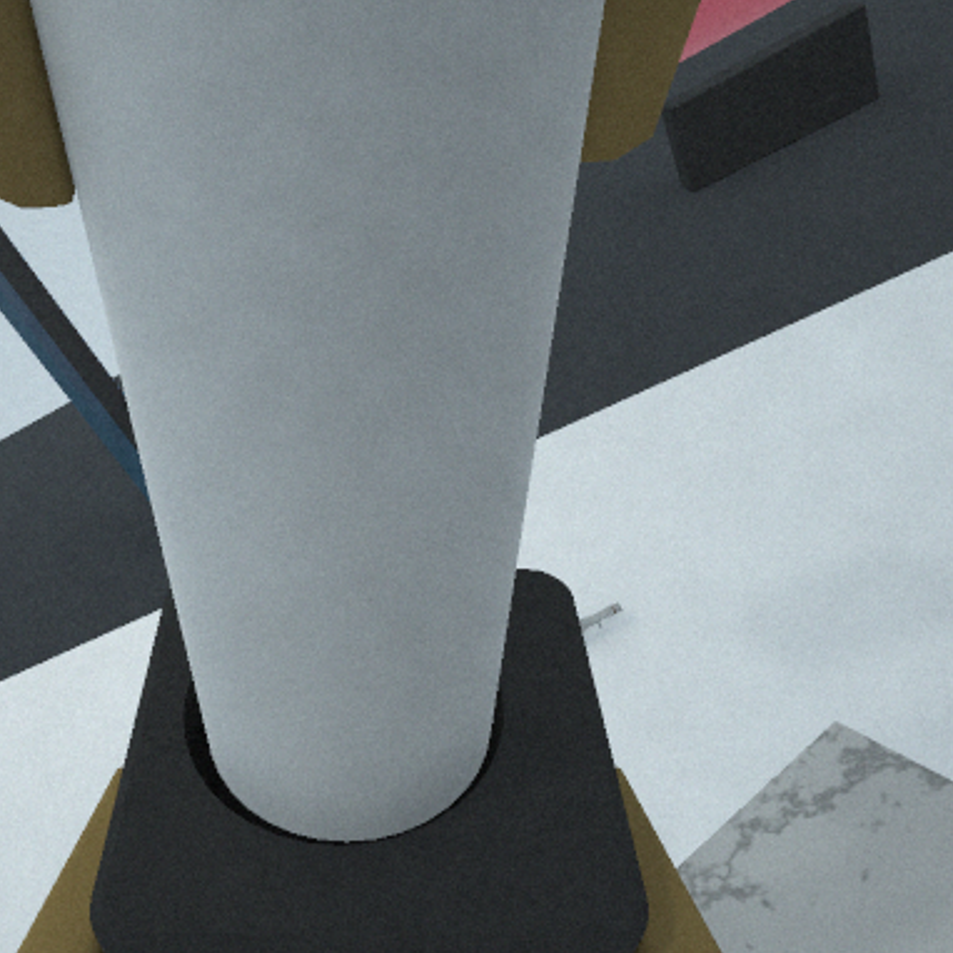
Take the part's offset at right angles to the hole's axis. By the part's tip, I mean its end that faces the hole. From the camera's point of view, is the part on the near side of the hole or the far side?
The near side.
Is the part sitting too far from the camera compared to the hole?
No
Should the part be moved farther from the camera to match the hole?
Yes
